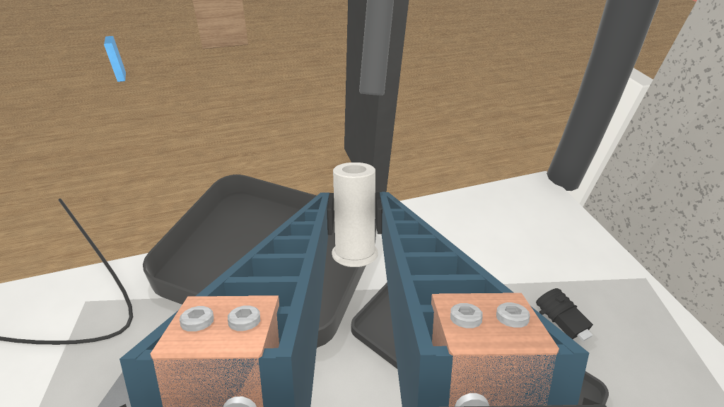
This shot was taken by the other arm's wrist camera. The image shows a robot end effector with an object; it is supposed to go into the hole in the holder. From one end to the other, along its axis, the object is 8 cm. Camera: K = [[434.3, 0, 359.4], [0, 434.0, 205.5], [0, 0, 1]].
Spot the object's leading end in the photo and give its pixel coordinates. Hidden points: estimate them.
(371, 94)
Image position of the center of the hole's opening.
(354, 169)
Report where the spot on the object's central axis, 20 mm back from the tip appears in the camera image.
(377, 35)
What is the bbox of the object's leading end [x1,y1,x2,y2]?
[360, 93, 382, 95]
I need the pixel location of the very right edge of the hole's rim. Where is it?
(366, 169)
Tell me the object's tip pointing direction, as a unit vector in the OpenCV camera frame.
[-0.09, 0.96, 0.27]
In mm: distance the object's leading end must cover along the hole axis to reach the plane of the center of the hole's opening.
28.1 mm
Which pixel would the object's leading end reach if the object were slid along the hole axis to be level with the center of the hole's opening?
(370, 167)
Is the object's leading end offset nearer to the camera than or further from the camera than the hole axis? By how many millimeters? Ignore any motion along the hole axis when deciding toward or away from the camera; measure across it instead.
1.6 mm further
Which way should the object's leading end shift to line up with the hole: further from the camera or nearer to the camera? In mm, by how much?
1.6 mm nearer
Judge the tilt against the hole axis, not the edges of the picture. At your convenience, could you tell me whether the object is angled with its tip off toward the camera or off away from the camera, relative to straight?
Toward
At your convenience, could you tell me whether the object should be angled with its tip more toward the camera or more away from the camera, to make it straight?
Away
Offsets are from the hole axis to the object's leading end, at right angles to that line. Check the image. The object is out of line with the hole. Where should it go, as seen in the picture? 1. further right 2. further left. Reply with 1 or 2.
2
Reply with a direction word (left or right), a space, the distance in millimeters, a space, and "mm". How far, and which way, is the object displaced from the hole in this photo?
right 6.5 mm
